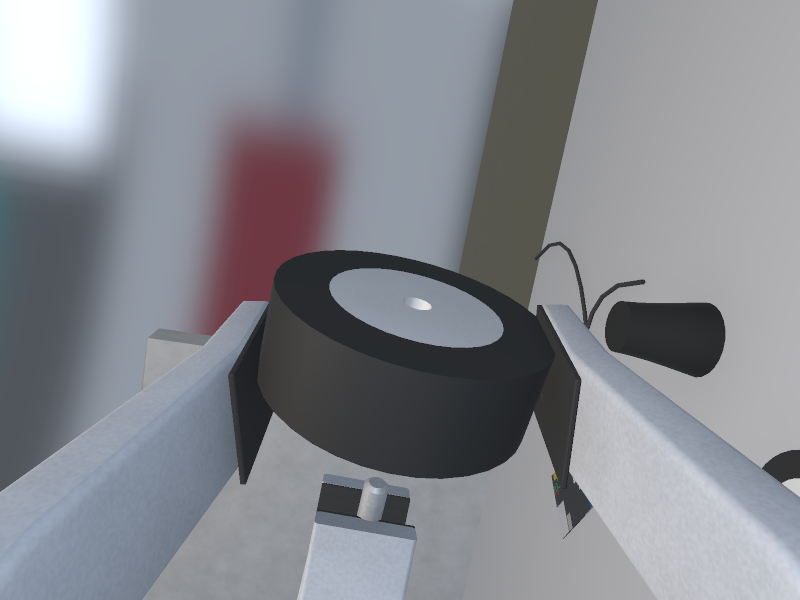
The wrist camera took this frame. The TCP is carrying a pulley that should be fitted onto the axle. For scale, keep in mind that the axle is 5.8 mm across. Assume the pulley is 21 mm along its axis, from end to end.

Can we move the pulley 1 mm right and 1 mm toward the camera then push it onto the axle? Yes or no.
No. Swing the pulley's back end 2.2 degrees left, pivoting on its leading end. Then make that move, and push it straight on.
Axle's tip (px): [377, 482]
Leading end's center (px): [392, 391]
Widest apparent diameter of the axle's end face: 17 px
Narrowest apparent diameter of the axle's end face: 11 px
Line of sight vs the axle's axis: 52.0 degrees
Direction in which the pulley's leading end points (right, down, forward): [-0.25, 0.90, 0.36]
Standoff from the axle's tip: 24 mm
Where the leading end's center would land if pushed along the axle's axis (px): [371, 477]
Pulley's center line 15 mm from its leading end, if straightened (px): [407, 329]
